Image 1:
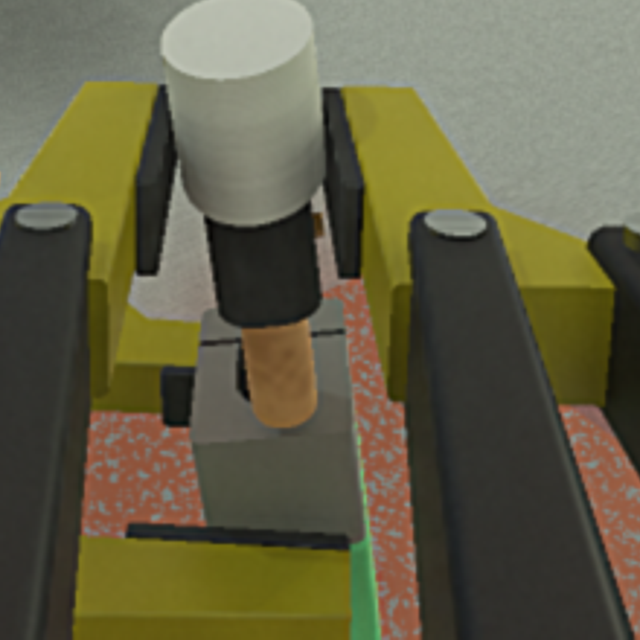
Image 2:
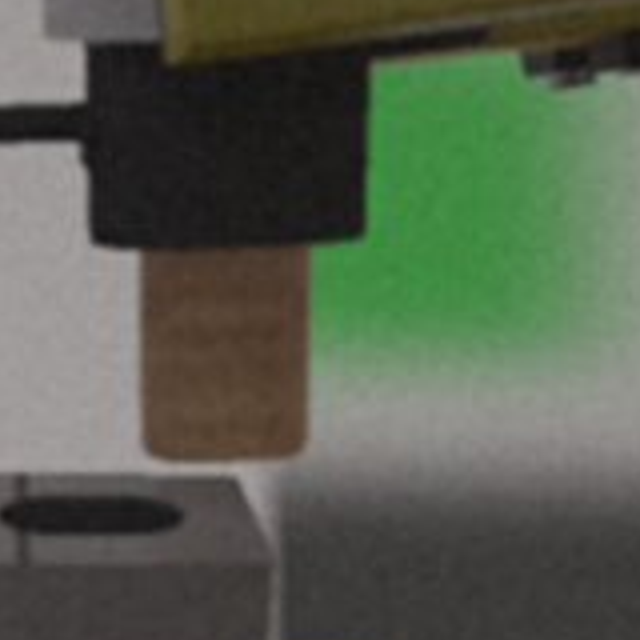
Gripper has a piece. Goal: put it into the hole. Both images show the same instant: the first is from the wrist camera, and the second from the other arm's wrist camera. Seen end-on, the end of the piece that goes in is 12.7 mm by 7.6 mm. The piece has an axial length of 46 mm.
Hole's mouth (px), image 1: (271, 364)
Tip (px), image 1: (284, 391)
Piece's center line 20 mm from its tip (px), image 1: (264, 242)
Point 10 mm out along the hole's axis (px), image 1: (261, 299)
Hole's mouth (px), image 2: (90, 514)
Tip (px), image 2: (223, 448)
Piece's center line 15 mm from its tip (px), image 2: (224, 250)
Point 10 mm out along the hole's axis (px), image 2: (93, 385)
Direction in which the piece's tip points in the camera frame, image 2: [0.03, 0.96, 0.29]
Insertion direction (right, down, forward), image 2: [-0.01, 0.96, 0.30]
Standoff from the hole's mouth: 4.5 mm
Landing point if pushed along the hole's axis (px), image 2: (221, 505)
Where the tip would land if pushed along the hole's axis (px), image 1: (288, 421)
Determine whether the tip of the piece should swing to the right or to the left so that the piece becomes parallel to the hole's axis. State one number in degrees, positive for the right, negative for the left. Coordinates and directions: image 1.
1
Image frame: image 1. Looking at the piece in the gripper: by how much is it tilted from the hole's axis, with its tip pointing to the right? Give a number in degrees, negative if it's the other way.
-1
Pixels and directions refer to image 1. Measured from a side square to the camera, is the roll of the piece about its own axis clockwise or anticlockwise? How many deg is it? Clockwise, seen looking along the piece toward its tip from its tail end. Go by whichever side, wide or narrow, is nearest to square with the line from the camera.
3° clockwise
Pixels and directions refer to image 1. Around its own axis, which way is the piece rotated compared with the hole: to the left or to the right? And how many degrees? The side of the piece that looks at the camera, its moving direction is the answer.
2° right
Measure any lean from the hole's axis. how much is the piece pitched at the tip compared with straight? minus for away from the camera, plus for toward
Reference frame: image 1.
+2°
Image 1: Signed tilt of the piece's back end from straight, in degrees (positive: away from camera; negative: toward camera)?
+2°
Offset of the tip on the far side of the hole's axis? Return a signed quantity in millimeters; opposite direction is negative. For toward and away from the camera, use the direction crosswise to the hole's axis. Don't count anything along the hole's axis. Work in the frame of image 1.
-10.2
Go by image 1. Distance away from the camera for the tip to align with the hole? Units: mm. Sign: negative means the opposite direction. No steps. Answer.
10.2
